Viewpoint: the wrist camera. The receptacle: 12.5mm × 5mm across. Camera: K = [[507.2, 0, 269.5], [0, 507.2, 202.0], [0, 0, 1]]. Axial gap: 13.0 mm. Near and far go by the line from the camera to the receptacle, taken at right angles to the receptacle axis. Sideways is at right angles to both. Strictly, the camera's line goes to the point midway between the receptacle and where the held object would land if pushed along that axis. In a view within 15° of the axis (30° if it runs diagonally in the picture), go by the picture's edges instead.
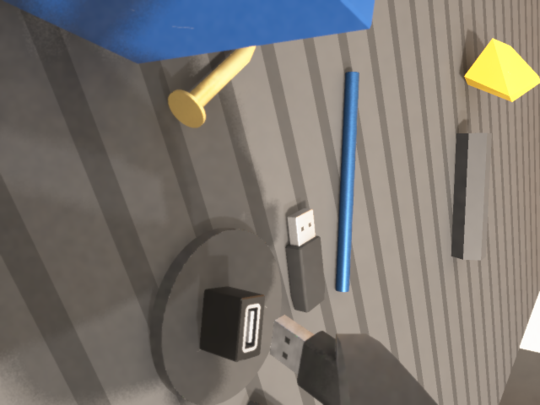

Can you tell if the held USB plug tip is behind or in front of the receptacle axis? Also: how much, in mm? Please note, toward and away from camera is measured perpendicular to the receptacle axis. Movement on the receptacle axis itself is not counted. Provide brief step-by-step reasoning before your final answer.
Tip at (276, 334), receptacle at (251, 327)
Gap along the axis ≈ 13.0 mm
Pushed straight in, it lands at (242, 324)
Its miss has a component of 9.9 px toward the viewer
Scale that way ≈ 2.01 px/mm
Offset = 9.9 / 2.01 = 4.9 mm
=> in front, 4.9 mm
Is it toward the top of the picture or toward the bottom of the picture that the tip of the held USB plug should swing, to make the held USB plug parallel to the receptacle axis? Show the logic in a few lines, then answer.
Tip at (276, 334)
20 mm back along its center line: (332, 373)
If it were straight, that would be at (338, 351)
The difference has a component of 22.7 px toward the bottom of the picture
At about 3.98 px/mm, that's 22.7 / 3.98 = 5.7 mm
Its back end leans asin(5.7 / 20) = 17° that way, so its tip points toward the top of the picture
=> down
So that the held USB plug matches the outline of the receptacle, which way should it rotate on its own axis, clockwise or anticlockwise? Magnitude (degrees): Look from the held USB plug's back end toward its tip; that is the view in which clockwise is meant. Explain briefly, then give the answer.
Across its tip, its midline runs from (271, 337) to (282, 330)
Matched to the receptacle, that would run from (271, 335) to (281, 332)
So it's rolled about 17° anticlockwise
=> clockwise, 17 degrees
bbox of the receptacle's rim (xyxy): [244, 306, 258, 349]
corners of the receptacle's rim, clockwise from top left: (247, 308), (258, 306), (254, 346), (244, 349)
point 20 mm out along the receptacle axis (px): (305, 343)
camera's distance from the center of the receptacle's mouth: 16.1 cm
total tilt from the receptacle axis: 17 degrees
